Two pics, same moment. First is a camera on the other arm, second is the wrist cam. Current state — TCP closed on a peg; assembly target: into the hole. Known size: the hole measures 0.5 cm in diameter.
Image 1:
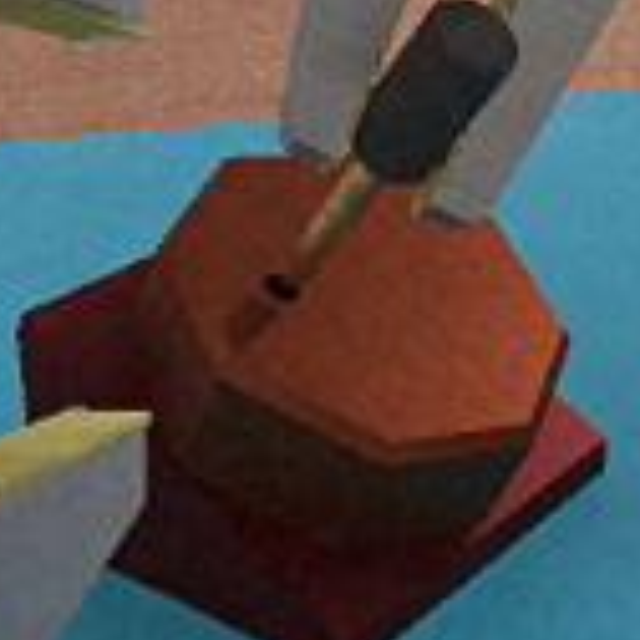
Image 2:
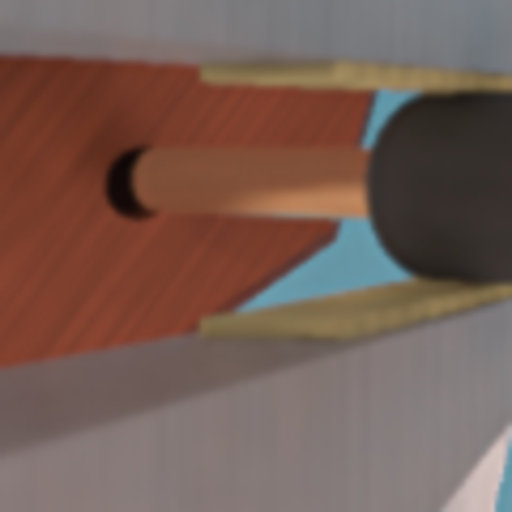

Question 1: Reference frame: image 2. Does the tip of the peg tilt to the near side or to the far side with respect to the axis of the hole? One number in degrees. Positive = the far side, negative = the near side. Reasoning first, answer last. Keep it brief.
Tip at (158, 179)
30 mm back along its center line: (479, 186)
If it were straight, that would be at (419, 254)
The difference has a component of 41.8 px to the far side
At about 14.52 px/mm, that's 41.8 / 14.52 = 2.9 mm
Its back end leans asin(2.9 / 30) = 6° that way, so its tip points to the near side
Final answer: -6
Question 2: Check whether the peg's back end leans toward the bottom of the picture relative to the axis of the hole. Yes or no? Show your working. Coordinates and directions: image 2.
Tip at (158, 179)
30 mm back along its center line: (479, 186)
If it were straight, that would be at (419, 254)
The difference has a component of 83.2 px toward the top of the picture
At about 17.82 px/mm, that's 83.2 / 17.82 = 4.7 mm
Its back end leans asin(4.7 / 30) = 9° that way, so its tip points toward the bottom of the picture
Final answer: No
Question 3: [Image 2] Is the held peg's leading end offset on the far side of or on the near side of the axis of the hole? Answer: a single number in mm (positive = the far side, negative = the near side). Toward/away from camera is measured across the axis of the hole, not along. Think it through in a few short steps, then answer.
Image 2: tip at (158, 179), hole at (140, 183)
Image 1: tip at (293, 275), hole at (282, 287)
Let g be the gap along the axis, d the offset away from image 2's camera, and s the offset downward in image 2
s ≈ -0.6 mm
In image 2 it looks 1.0 mm out along the axis: 0.48 g + 0.88 d = 1.0
In image 1 it looks 2.0 mm out along the axis: 0.75 g - 0.65 d + 0.08 s = 2.0
Solving: g = 2.5 mm, d = -0.2 mm
Final answer: -0.2
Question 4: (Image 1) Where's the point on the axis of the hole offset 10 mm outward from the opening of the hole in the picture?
(308, 231)
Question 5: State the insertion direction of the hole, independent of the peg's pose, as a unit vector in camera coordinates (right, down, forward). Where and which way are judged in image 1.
[-0.36, 0.72, 0.59]
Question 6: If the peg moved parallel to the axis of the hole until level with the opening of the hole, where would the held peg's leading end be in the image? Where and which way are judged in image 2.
(139, 173)
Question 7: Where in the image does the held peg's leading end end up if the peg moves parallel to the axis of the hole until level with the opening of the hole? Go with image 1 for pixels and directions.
(287, 288)
